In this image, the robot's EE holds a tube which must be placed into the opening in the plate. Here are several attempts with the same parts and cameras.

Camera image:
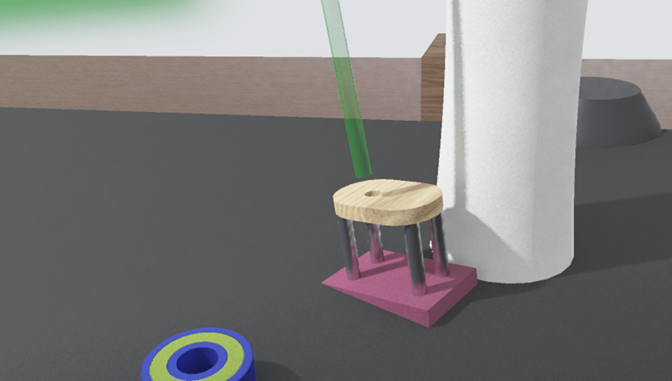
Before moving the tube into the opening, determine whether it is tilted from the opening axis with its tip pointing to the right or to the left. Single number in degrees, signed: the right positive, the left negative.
2

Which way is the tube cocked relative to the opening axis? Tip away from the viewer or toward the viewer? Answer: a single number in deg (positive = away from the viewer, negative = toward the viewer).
0

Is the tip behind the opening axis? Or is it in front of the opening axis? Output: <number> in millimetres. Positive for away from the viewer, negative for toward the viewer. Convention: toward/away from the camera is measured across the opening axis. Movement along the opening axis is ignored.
-4.9
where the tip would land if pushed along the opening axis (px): (367, 199)

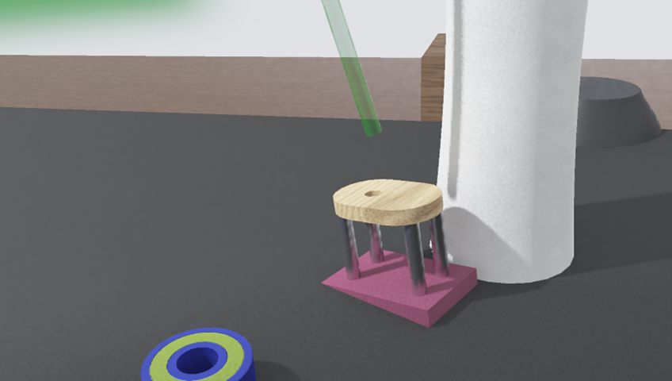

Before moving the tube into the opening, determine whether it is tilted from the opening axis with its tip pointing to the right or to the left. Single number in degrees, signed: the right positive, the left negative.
10

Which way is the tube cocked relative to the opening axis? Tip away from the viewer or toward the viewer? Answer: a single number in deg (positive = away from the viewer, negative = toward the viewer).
6

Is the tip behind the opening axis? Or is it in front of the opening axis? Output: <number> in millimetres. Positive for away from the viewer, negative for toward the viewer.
0.8
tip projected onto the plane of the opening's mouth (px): (382, 191)

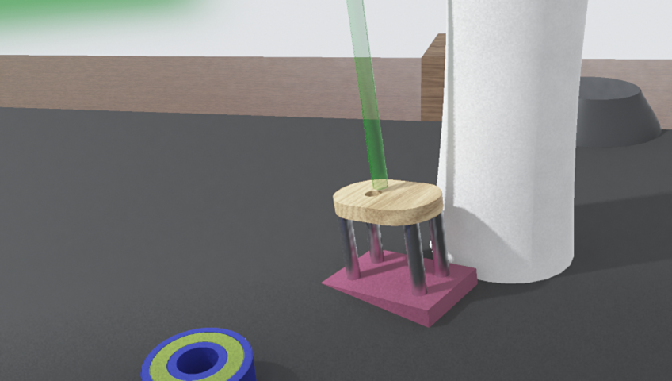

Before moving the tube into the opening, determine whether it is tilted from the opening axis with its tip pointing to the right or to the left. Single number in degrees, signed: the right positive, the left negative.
0

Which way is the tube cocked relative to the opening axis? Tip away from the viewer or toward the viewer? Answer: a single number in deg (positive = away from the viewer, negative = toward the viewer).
0

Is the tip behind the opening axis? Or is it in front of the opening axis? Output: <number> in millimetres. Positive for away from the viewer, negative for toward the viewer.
2.0
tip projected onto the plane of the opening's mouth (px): (381, 190)

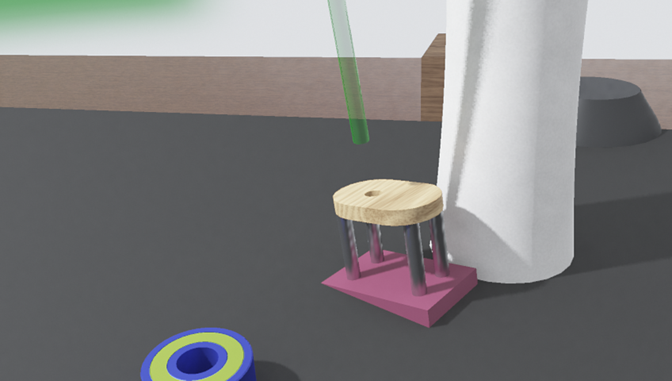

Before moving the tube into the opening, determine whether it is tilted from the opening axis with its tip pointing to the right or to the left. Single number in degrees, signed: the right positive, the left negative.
2

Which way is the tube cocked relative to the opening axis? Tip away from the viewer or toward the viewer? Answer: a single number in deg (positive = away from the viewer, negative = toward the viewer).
10

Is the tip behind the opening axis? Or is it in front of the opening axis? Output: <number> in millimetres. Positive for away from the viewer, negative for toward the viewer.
-0.1
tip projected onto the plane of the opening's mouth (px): (369, 194)

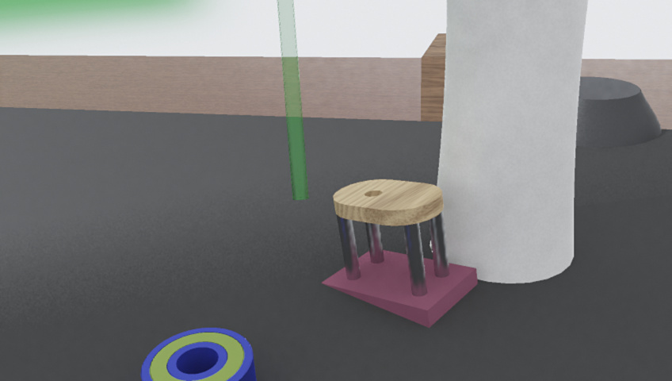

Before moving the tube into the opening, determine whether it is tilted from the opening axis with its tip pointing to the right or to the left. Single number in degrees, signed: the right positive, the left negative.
-5

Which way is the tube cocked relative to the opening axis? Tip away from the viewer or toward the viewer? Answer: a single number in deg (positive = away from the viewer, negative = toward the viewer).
-9

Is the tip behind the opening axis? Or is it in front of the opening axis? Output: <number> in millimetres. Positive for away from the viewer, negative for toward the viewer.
-1.8
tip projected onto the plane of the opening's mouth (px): (302, 206)

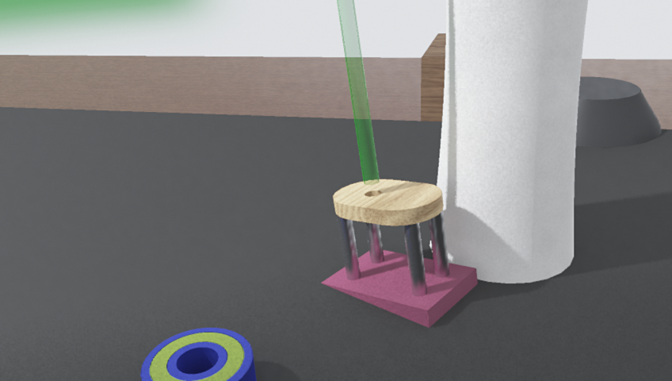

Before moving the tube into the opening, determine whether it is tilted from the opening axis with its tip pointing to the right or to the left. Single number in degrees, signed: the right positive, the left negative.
0

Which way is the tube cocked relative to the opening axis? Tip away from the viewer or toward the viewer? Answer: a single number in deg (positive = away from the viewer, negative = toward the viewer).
0

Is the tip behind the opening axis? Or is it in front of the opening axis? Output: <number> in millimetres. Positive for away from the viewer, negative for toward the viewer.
0.0
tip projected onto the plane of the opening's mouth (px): (373, 193)

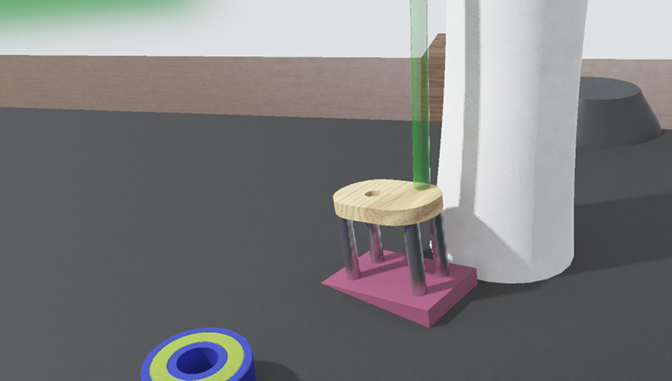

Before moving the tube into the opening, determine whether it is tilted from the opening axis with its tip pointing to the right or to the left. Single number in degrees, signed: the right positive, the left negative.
-5

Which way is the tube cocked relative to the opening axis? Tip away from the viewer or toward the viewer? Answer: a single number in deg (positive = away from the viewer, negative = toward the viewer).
2

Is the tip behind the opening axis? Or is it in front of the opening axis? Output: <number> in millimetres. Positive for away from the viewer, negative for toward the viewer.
-1.1
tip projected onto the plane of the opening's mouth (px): (421, 188)

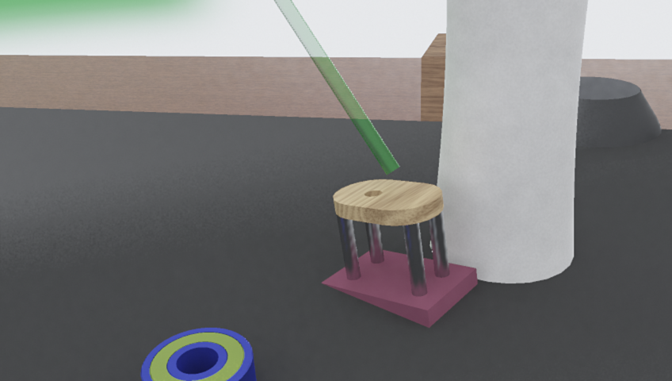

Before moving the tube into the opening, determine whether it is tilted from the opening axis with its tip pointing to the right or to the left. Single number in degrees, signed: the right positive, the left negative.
25

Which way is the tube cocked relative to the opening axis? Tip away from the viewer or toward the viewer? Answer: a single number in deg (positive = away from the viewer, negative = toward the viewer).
-17

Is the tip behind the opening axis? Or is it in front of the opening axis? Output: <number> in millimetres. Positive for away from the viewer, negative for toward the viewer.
8.1
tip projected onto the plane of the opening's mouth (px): (394, 182)
